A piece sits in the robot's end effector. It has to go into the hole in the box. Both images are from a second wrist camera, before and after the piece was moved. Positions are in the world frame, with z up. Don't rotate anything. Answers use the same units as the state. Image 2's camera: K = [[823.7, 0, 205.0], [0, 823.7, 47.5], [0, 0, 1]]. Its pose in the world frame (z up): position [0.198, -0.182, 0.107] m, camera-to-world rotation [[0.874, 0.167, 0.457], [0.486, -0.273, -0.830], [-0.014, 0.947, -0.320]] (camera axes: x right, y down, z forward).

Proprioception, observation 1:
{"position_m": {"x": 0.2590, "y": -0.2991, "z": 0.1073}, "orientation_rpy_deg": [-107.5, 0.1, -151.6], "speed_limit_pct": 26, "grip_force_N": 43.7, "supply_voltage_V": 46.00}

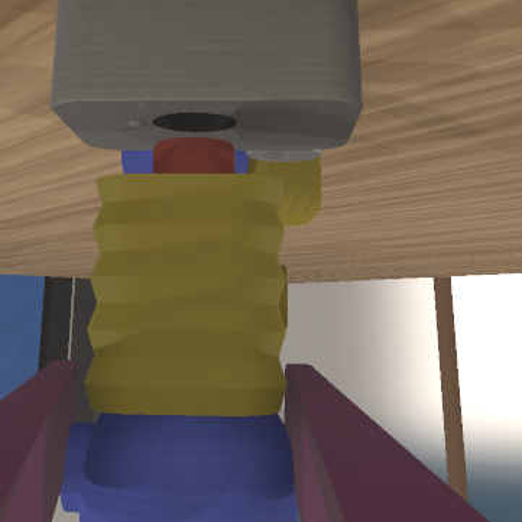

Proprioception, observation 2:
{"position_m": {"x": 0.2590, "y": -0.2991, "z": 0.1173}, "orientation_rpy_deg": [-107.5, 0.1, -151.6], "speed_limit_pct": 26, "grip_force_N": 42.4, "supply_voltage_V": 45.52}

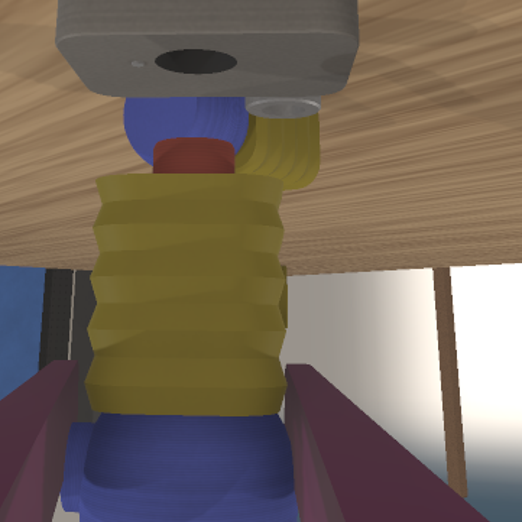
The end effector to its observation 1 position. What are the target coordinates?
{"x": 0.2590, "y": -0.2991, "z": 0.1073}
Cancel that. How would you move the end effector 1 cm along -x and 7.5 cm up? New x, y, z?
{"x": 0.2490, "y": -0.2991, "z": 0.1923}
